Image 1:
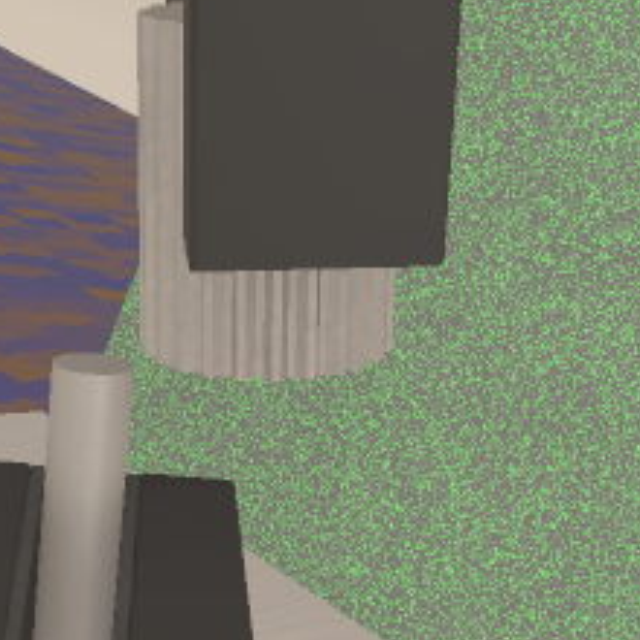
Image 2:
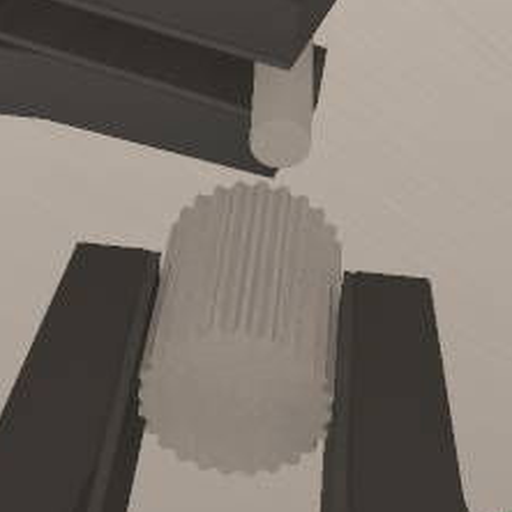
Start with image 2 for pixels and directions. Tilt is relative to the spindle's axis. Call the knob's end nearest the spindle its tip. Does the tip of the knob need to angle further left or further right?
Further left
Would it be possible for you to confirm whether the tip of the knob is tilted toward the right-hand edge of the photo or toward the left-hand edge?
It is tilted toward the right-hand edge.
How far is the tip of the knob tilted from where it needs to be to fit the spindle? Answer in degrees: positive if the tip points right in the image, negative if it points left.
+3°
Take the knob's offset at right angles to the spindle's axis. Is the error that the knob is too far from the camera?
Yes
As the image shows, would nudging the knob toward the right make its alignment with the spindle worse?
No
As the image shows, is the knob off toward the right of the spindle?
No
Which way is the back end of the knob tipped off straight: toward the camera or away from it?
The back end is tipped toward the camera.
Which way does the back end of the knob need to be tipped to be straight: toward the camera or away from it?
The back end needs to be tipped away from the camera.
